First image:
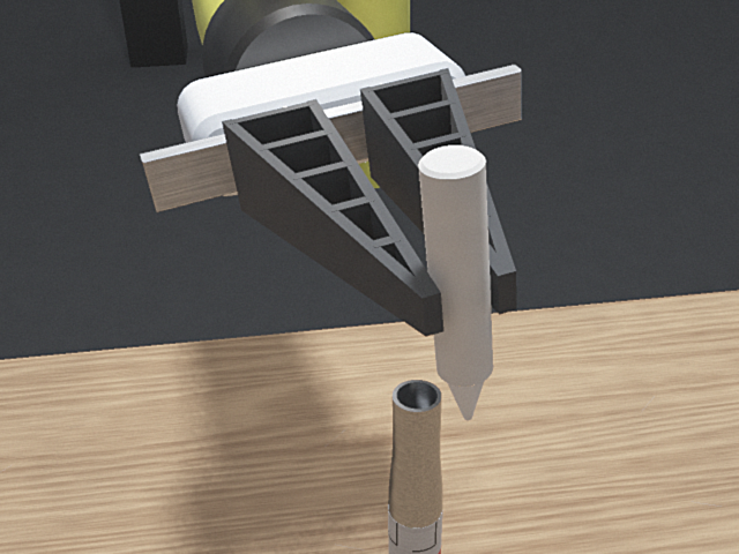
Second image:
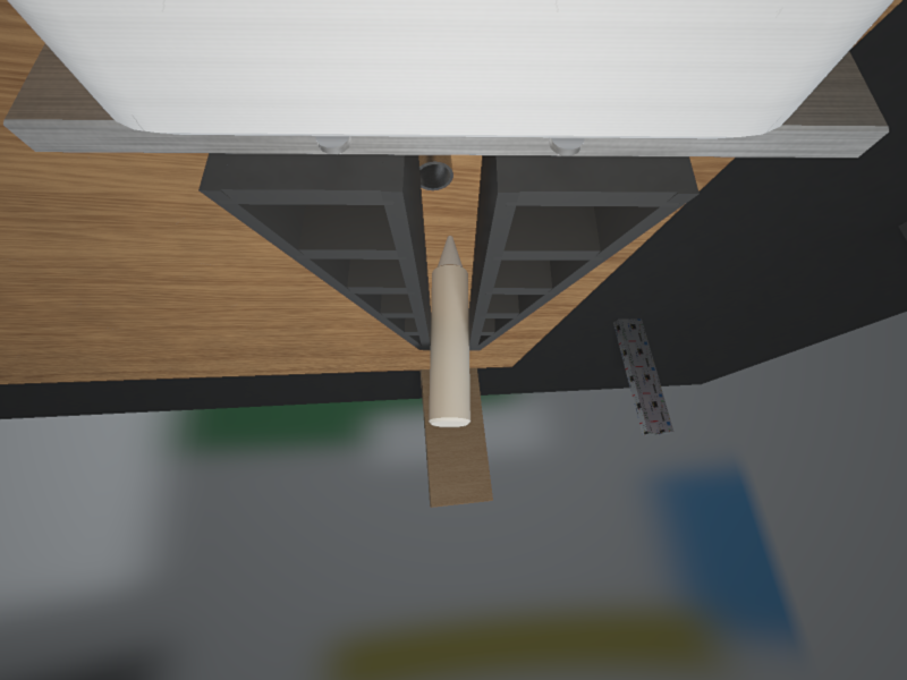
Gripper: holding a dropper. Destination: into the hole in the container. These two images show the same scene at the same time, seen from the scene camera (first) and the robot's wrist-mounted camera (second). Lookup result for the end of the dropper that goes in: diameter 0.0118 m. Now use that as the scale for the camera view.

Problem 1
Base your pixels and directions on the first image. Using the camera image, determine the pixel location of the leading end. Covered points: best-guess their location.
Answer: (467, 417)
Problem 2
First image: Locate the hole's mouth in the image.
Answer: (417, 395)
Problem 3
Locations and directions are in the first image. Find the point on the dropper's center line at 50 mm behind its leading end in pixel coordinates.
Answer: (458, 267)
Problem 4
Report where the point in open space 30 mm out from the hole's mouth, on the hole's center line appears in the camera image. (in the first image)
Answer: (418, 314)
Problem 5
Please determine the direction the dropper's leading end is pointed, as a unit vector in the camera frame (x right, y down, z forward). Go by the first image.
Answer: [0.11, 0.82, 0.57]
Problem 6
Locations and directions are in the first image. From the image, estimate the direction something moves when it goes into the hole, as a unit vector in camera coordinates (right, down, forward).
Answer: [0.02, 0.84, 0.55]
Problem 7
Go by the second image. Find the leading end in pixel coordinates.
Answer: (450, 237)
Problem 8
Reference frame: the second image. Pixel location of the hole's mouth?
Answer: (433, 176)
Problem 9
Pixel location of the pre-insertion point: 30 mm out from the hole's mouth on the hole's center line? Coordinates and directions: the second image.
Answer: (440, 243)
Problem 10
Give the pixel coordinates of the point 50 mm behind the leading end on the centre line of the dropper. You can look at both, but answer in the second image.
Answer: (449, 347)
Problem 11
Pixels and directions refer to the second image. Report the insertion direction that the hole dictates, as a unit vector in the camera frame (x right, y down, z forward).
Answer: [-0.10, -0.93, 0.35]
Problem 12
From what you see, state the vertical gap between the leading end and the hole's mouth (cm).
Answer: 1.0 cm
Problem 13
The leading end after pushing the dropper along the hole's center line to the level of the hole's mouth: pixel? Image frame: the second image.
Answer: (447, 217)
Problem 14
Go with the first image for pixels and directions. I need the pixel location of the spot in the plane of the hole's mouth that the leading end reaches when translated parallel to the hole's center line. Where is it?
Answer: (466, 445)
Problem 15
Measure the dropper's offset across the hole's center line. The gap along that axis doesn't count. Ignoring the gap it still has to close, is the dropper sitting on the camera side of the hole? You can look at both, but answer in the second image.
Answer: No
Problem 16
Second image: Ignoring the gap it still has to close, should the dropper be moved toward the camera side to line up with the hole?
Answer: Yes
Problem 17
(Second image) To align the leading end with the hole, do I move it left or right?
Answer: Left
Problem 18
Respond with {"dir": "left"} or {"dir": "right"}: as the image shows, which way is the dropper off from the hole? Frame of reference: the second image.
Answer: {"dir": "right"}
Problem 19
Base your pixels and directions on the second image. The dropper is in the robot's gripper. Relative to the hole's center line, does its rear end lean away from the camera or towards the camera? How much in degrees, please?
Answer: 0°
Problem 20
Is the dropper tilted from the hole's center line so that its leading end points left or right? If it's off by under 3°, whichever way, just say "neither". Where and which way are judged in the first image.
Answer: Right
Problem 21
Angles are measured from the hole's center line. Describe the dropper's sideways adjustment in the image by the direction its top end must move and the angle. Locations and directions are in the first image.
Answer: Right, 5°
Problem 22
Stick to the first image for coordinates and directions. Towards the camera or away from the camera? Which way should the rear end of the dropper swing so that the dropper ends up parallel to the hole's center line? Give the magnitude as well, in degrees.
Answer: Away, 2°
